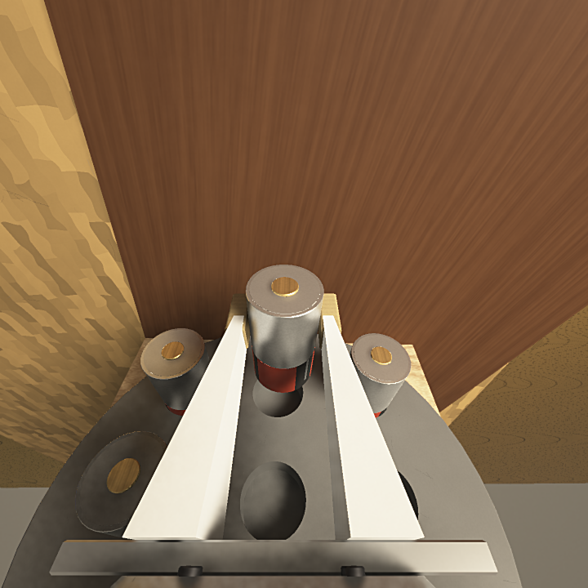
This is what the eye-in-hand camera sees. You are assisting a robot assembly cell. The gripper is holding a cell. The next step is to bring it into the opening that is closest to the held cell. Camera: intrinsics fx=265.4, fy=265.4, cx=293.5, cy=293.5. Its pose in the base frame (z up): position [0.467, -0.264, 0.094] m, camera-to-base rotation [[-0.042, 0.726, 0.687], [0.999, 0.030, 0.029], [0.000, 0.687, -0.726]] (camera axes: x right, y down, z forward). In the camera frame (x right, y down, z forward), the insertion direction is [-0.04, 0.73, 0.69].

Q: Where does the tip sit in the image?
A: [283, 365]
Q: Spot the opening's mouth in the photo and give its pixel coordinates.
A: [278, 391]
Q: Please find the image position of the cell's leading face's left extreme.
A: [254, 365]
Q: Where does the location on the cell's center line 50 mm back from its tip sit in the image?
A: [284, 305]
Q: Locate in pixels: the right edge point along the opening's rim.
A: [303, 391]
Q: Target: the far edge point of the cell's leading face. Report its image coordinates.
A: [283, 342]
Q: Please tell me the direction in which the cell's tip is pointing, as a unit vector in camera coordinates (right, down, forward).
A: [-0.04, 0.73, 0.69]
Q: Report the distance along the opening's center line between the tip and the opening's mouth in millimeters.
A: 33 mm
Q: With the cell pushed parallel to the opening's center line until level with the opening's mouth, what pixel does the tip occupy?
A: [282, 392]
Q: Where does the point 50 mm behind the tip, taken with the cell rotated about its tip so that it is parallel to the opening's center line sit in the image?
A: [284, 305]
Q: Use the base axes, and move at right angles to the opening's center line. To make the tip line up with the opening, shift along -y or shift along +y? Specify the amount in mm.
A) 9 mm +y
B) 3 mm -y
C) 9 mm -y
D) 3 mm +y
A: B
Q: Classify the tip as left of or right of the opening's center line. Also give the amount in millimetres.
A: right, 3 mm
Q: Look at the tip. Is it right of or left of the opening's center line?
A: right
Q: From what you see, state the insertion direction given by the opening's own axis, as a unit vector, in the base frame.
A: [1.00, 0.00, 0.00]
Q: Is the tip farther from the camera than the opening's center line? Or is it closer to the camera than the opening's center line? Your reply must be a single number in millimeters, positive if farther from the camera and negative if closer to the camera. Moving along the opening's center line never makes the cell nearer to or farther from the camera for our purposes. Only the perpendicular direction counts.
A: -1
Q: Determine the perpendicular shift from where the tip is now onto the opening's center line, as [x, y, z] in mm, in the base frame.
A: [0.0, -2.8, -0.8]
